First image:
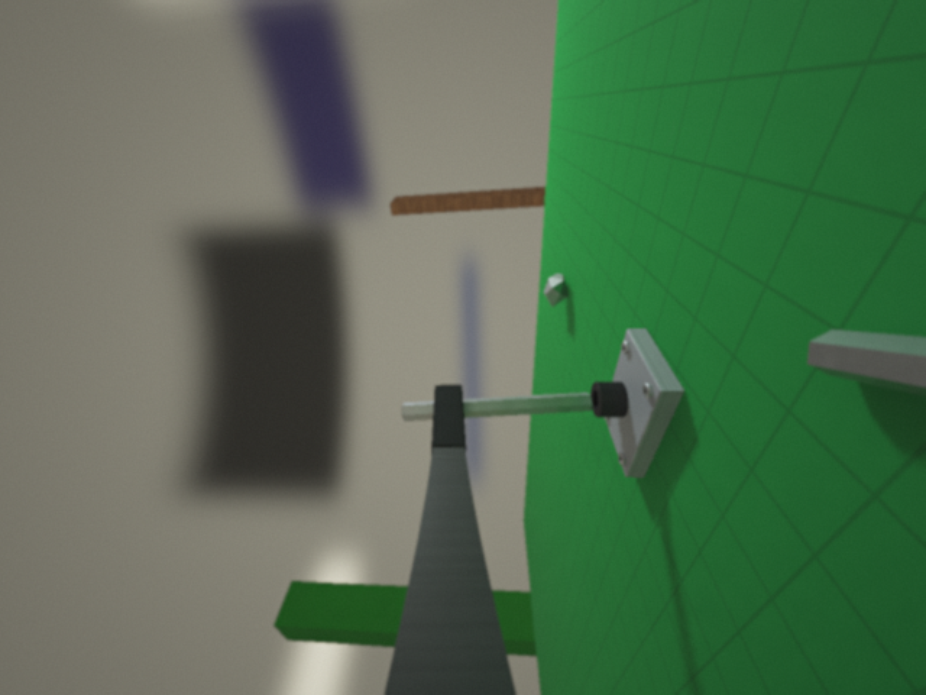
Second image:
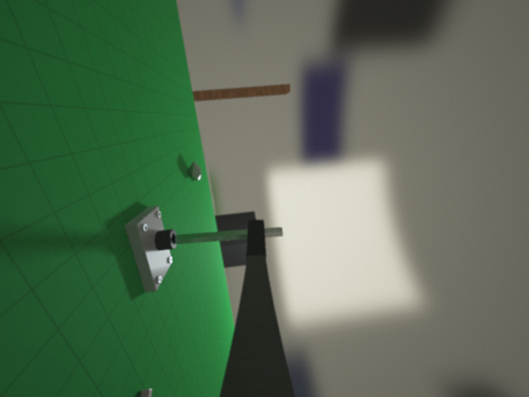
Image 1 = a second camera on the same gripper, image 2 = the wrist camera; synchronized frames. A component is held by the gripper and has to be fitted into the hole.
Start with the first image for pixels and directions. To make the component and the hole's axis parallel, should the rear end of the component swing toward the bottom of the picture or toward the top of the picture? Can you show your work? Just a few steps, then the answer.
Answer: Leading end at (589, 401)
50 mm back along its center line: (475, 408)
If it were straight, that would be at (475, 402)
The difference has a component of 5.6 px toward the bottom of the picture
At about 2.27 px/mm, that's 5.6 / 2.27 = 2.5 mm
Its rear end leans asin(2.5 / 50) = 3° that way, so its leading end points toward the top of the picture
Answer: Up
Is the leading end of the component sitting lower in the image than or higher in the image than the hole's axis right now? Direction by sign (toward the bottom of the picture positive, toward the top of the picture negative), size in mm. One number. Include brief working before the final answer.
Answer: Leading end at (589, 401), hole at (595, 399)
Gap along the axis ≈ 2.7 mm
Pushed straight in, it lands at (596, 401)
Its miss has a component of 2.2 px toward the bottom of the picture
Scale that way ≈ 2.31 px/mm
Offset = 2.2 / 2.31 = 1.0 mm
Answer: 1.0
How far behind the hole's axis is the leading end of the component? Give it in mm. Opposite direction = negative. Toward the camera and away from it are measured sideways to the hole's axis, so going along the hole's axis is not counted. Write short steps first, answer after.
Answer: The first image: leading end at (589, 401), hole at (595, 399)
The second image: leading end at (176, 239), hole at (173, 238)
Let g be the gap along the axis, d the offset away from the first image's camera, and s the offset downward in the first image
s ≈ 1.0 mm
In the first image it looks 2.3 mm out along the axis: 0.96 g + 0.28 d = 2.3
In the second image it looks 0.7 mm across the axis (down is positive): -0.96 d - 0.28 s = 0.7
Solving: g = 2.7 mm, d = -1.0 mm
Answer: -1.0
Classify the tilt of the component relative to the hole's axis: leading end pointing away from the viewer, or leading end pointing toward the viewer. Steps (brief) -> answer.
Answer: If it were straight, the component would be seen about 75° from end-on
It's seen about 71° from end-on
Its rear end leans 75 - 71 = 4° toward the viewer, so its leading end points away from the viewer
Answer: Away
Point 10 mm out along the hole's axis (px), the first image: (572, 399)
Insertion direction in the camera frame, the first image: [0.99, -0.02, -0.10]
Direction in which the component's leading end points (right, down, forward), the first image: [1.00, -0.06, -0.03]
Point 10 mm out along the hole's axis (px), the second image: (186, 237)
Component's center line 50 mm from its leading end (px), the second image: (240, 234)
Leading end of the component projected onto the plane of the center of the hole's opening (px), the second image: (173, 239)
